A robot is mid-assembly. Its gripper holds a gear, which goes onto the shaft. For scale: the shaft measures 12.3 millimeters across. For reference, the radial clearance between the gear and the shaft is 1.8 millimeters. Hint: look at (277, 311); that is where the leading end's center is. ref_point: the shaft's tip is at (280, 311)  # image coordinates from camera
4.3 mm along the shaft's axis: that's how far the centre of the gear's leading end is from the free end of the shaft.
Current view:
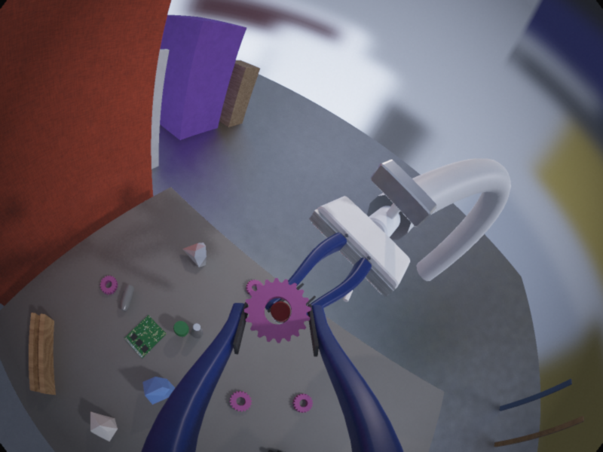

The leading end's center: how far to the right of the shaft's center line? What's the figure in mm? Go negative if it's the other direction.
-1.5

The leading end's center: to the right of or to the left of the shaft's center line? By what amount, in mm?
1.5 mm left
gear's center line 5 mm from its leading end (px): (277, 310)

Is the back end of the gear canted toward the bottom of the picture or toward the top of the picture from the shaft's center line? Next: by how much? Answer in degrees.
0 deg
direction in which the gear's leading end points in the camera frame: [-0.07, 0.42, 0.90]
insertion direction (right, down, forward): [-0.07, 0.42, 0.90]
